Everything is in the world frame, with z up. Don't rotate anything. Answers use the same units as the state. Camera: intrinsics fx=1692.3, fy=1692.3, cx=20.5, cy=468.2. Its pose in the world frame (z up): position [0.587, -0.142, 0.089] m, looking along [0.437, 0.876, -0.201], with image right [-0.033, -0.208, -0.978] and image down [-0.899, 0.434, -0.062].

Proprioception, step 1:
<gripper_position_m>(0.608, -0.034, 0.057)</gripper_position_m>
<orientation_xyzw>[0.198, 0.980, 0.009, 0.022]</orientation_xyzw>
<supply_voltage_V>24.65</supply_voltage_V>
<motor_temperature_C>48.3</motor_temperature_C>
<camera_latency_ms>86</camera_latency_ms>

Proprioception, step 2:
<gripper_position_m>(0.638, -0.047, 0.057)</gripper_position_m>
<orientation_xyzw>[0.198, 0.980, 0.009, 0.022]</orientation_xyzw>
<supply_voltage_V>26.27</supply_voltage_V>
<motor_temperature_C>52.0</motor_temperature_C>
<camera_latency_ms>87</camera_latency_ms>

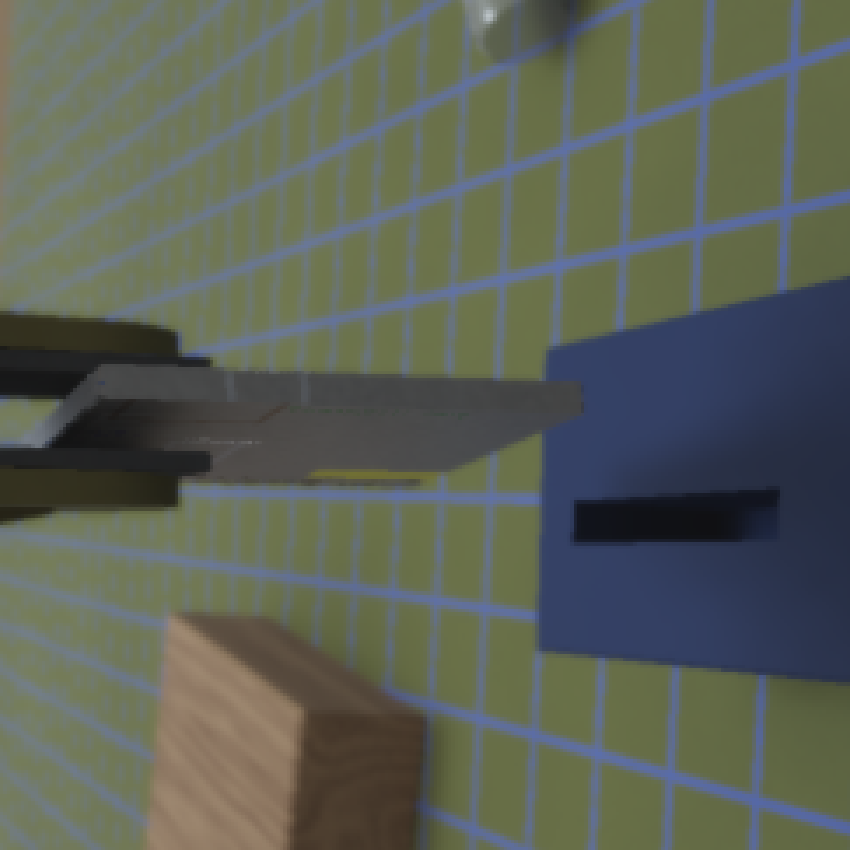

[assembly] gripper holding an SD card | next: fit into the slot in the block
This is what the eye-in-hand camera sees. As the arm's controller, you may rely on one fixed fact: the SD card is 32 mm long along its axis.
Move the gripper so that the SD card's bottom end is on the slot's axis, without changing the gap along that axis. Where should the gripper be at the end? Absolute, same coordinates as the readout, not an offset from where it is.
(0.634, -0.045, 0.057)
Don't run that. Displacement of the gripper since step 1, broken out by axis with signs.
(0.030, -0.013, 0.000)
